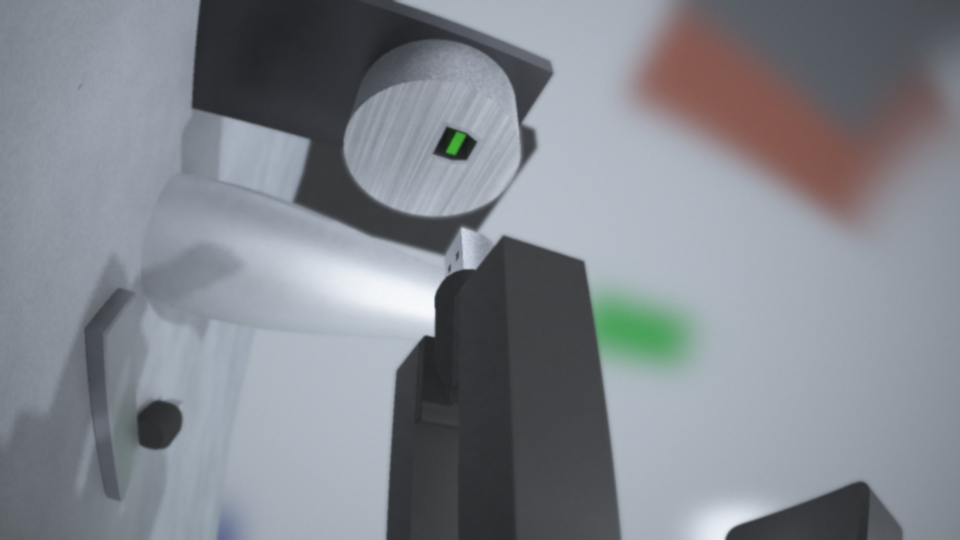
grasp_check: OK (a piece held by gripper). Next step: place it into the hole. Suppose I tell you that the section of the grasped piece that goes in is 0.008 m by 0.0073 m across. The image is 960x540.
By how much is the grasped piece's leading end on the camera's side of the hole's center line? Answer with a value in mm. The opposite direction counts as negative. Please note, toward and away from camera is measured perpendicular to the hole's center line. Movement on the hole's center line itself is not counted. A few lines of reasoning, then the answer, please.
Leading end at (470, 246), hole at (455, 145)
Gap along the axis ≈ 26.6 mm
Pushed straight in, it lands at (470, 156)
Its miss has a component of 10.7 px further from the camera
Scale that way ≈ 3.39 px/mm
Offset = 10.7 / 3.39 = 3.2 mm
Answer: -3.2

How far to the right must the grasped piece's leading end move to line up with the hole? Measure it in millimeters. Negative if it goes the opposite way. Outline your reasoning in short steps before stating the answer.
Leading end at (470, 246), hole at (455, 145)
Gap along the axis ≈ 26.6 mm
Pushed straight in, it lands at (470, 156)
Its miss has a component of 15.0 px to the right
Scale that way ≈ 4.43 px/mm
Offset = 15.0 / 4.43 = 3.4 mm
Answer: -3.4

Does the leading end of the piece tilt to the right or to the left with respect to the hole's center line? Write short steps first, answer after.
Leading end at (470, 246)
10 mm back along its center line: (473, 284)
If it were straight, that would be at (469, 289)
The difference has a component of 3.0 px to the right
At about 5.59 px/mm, that's 3.0 / 5.59 = 0.5 mm
Its rear end leans asin(0.5 / 10) = 3° that way, so its leading end points to the left
Answer: left

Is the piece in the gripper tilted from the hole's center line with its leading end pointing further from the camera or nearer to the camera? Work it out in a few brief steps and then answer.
If it were straight, the piece would be seen about 50° from end-on
It's seen about 43° from end-on
Its rear end leans 50 - 43 = 7° nearer to the camera, so its leading end points further from the camera
Answer: further
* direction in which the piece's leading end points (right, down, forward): [-0.07, -0.72, 0.69]
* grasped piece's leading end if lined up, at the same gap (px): (452, 235)
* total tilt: 8°
